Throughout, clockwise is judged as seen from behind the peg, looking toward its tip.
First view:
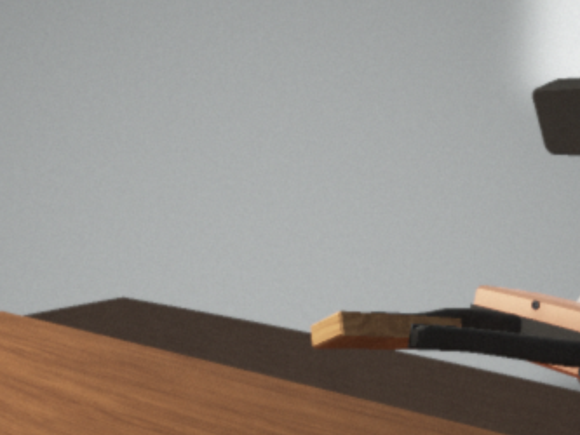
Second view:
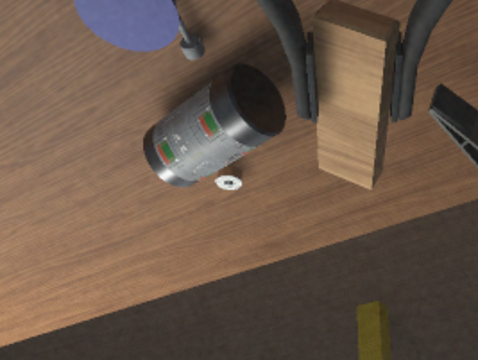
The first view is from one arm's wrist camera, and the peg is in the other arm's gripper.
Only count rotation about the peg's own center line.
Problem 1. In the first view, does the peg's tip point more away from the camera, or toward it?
toward

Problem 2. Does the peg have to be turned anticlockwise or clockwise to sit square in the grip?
anticlockwise
